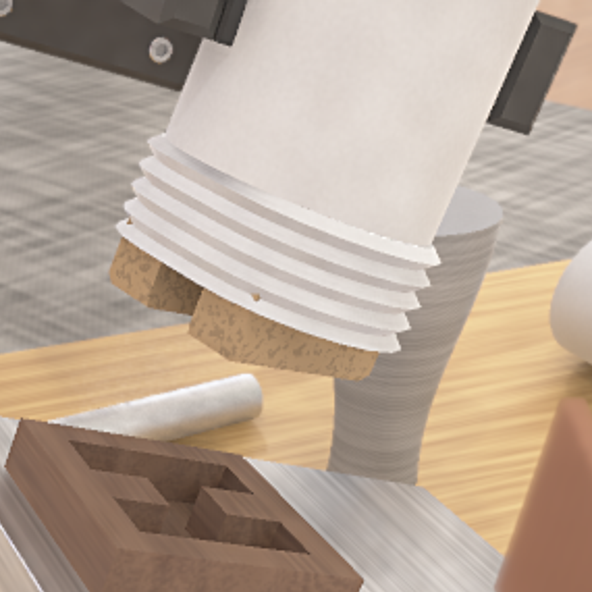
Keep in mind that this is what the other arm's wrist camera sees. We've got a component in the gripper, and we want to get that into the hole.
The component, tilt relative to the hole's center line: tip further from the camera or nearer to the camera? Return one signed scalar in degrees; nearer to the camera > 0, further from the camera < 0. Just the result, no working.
2
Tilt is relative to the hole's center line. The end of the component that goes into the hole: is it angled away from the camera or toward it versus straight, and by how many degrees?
Toward the camera, 2°
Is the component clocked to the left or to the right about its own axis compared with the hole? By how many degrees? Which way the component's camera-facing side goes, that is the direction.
15° right
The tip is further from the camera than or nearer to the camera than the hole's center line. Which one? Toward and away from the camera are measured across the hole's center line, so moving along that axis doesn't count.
further
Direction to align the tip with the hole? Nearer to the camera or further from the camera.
nearer
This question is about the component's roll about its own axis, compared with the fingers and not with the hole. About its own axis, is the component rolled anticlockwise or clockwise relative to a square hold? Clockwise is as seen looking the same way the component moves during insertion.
anticlockwise
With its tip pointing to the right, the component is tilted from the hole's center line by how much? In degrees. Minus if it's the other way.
-2
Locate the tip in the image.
[234, 332]
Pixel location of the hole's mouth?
[186, 495]
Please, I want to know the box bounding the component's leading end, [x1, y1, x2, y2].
[111, 283, 358, 381]
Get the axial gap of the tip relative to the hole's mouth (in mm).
23.2
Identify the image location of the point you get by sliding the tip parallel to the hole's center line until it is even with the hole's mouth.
[176, 483]
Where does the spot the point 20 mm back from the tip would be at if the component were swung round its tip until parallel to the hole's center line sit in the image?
[290, 189]
